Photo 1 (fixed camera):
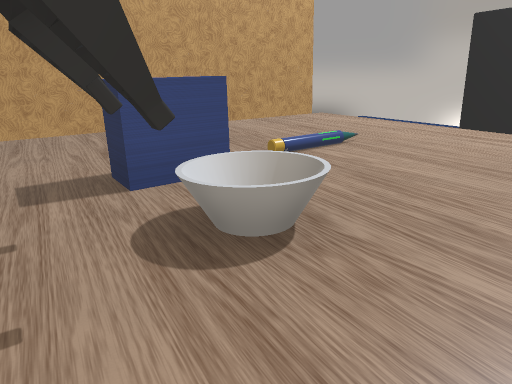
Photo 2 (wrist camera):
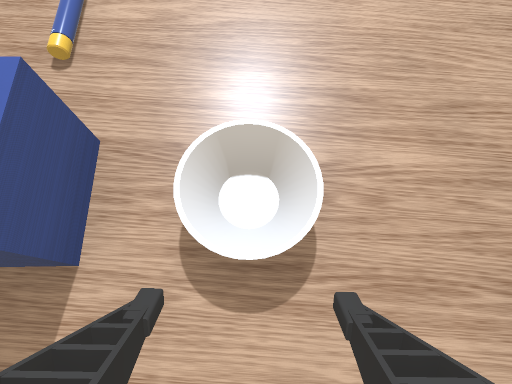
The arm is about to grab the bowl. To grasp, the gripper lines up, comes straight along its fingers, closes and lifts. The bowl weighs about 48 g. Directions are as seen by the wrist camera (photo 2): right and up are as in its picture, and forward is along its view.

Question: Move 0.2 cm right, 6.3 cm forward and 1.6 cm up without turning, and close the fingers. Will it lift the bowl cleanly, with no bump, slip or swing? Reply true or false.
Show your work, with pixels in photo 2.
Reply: Open fingertips: (198, 235) and (310, 238)
Their height above the table: 1.2 cm
Way in: clear.
The fingers overlap it by 2.7 cm from their tips.
They meet a corner or a slope.
That's too steep for friction to hold.
Answer: false
